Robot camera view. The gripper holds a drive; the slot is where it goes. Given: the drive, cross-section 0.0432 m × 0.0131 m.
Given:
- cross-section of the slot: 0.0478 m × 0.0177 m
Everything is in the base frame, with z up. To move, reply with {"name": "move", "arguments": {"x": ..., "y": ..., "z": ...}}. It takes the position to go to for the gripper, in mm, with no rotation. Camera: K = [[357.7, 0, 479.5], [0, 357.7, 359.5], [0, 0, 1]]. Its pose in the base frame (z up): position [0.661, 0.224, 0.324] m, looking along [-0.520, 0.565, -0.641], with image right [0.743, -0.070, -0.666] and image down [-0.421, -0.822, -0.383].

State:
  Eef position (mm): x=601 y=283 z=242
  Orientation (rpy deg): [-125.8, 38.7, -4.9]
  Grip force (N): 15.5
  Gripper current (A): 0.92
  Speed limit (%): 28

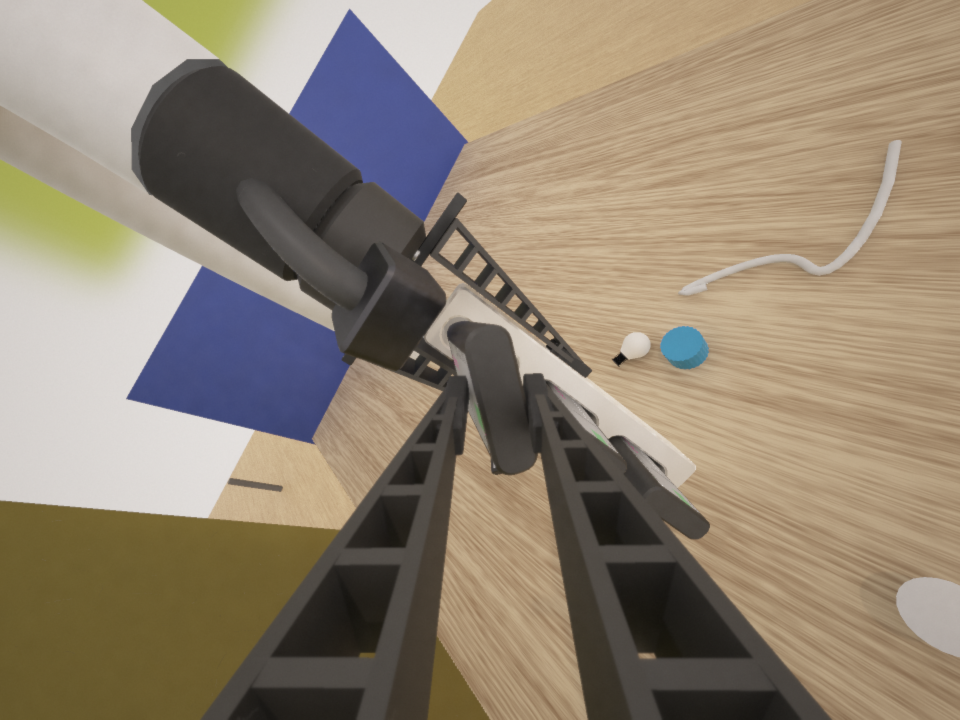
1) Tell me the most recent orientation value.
[-125.8, 38.7, -4.9]

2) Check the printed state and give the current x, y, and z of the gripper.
x=601 y=283 z=242

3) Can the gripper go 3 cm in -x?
{"name": "move", "arguments": {"x": 571, "y": 283, "z": 242}}

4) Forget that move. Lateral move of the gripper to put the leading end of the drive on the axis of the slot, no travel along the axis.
{"name": "move", "arguments": {"x": 606, "y": 283, "z": 237}}
